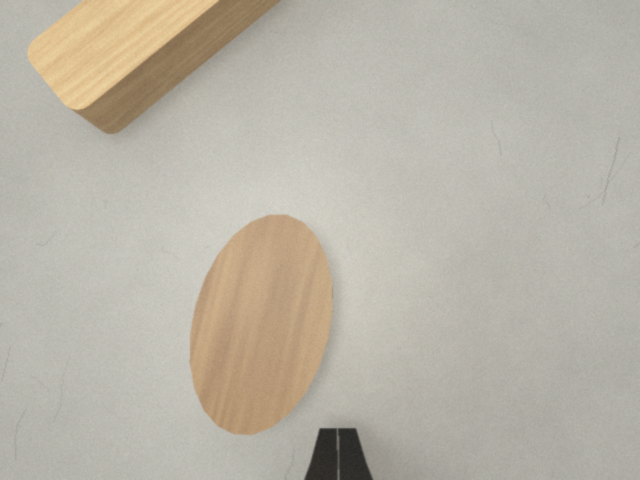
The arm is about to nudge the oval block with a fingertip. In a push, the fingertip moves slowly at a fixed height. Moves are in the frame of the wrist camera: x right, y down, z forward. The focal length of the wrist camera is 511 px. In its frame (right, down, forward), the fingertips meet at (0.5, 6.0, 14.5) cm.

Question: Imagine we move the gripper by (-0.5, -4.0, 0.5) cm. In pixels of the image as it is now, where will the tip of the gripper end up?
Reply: (320, 308)

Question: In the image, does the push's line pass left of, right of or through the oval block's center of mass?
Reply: Right of it

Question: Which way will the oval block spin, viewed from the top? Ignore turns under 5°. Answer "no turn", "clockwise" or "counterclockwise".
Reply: counterclockwise

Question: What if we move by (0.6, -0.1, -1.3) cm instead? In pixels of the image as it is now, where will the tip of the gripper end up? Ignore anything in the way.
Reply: (362, 469)
